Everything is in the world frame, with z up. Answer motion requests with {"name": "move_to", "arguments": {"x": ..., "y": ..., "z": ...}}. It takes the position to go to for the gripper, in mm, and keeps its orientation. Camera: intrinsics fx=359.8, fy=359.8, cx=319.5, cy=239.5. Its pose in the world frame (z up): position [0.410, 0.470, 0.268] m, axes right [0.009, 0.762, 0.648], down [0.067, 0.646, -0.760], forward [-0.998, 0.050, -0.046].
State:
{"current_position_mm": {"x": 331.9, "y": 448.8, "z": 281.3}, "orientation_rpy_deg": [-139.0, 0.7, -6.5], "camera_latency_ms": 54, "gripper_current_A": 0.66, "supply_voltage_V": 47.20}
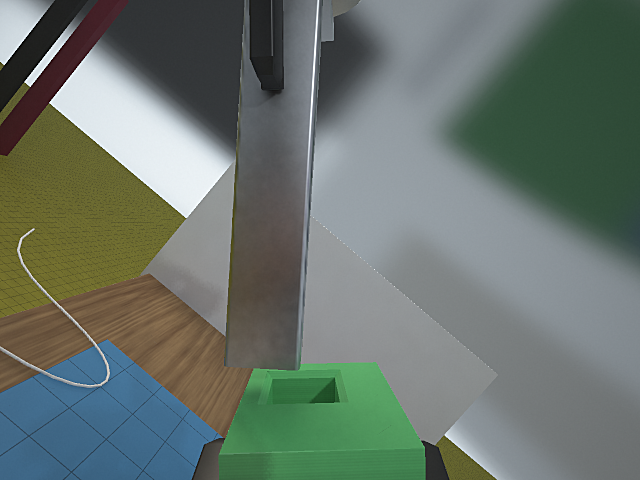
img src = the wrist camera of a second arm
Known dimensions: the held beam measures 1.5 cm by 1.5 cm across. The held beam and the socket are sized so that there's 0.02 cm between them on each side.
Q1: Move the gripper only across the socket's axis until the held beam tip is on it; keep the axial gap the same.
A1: {"name": "move_to", "arguments": {"x": 328.2, "y": 454.8, "z": 286.2}}

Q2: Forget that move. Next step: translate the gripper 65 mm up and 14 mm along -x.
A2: {"name": "move_to", "arguments": {"x": 317.9, "y": 448.8, "z": 346.3}}
